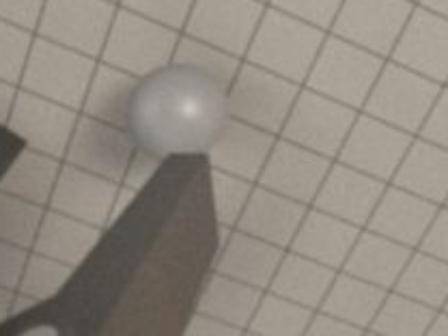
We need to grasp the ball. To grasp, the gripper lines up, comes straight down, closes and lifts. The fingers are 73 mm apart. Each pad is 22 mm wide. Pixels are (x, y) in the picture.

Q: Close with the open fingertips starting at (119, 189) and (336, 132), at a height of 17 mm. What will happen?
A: A finger catches its edge, and pushes it aside.
